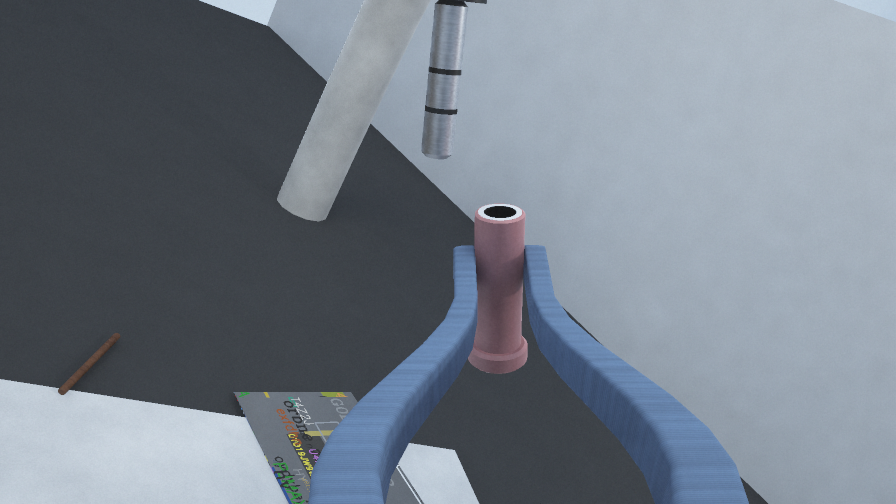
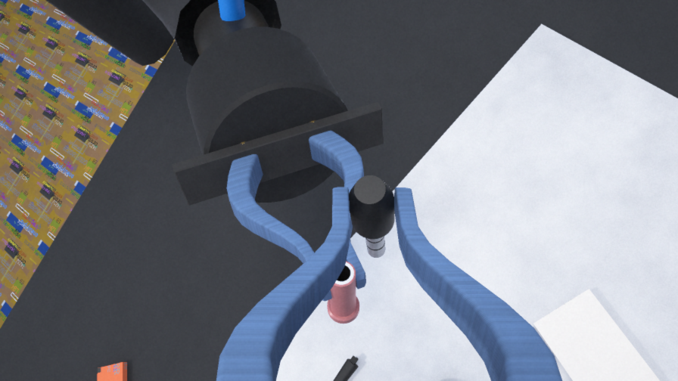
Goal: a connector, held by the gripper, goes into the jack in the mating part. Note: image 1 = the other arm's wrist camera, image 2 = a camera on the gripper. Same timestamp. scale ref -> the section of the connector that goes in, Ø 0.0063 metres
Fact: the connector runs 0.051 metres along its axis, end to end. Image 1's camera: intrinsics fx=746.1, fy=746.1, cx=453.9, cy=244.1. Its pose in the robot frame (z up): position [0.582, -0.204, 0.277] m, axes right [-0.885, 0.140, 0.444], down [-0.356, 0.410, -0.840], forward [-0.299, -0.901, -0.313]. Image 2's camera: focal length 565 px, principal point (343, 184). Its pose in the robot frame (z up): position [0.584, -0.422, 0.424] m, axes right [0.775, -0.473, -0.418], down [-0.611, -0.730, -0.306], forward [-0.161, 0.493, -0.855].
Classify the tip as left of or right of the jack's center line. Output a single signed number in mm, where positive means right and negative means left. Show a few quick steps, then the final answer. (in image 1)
Tip at (436, 156), jack at (500, 212)
Gap along the axis ≈ 11.6 mm
Pushed straight in, it lands at (437, 210)
Its miss has a component of 62.8 px left
Scale that way ≈ 4.86 px/mm
Offset = 62.8 / 4.86 = 12.9 mm
Answer: -12.9
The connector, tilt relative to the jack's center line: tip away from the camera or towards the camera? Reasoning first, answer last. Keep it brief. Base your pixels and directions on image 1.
If it were straight, the connector would be seen about 72° from end-on
It's seen about 79° from end-on
Its rear end leans 79 - 72 = 7° away from the camera, so its tip points towards the camera
Answer: Towards
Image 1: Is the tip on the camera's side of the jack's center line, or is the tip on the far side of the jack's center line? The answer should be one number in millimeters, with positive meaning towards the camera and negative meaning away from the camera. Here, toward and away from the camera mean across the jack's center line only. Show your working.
Image 1: tip at (436, 156), jack at (500, 212)
Image 2: tip at (376, 250), jack at (341, 273)
Let g be the gap along the axis, d the offset away from image 1's camera, and s the offset to the right in image 1
s ≈ -12.9 mm
In image 1 it looks 10.8 mm out along the axis: 0.93 g + 0.37 d + 0.02 s = 10.8
In image 2 it looks 7.3 mm out along the axis: 0.42 g - 0.87 d - 0.25 s = 7.3
Solving: g = 11.5 mm, d = 0.9 mm
Answer: -0.9
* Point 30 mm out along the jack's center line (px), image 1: (503, 64)
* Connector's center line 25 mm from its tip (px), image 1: (449, 27)
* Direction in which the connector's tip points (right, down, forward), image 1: [-0.11, 0.95, 0.31]
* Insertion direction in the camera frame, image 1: [0.01, 0.91, 0.42]
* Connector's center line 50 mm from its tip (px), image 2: (370, 191)
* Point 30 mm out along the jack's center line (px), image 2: (339, 233)
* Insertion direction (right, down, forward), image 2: [0.02, 0.55, 0.83]
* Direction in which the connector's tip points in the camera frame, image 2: [0.09, 0.42, 0.90]
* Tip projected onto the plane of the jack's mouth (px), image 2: (375, 264)
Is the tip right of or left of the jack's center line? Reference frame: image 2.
Right
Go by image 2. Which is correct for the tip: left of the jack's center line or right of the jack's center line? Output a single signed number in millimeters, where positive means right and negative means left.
12.4
